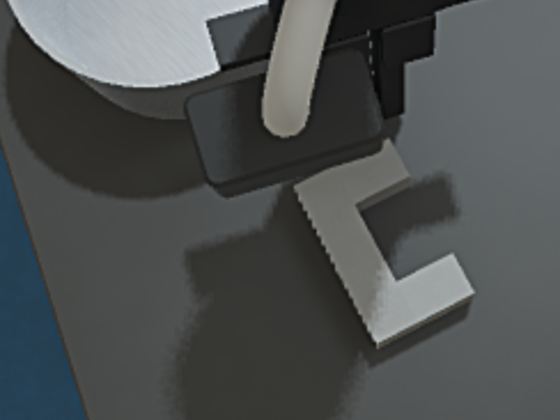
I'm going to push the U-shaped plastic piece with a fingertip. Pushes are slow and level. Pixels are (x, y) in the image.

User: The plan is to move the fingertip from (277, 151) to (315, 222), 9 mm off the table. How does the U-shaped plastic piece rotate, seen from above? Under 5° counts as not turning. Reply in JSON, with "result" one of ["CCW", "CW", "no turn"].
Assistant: {"result": "CCW"}
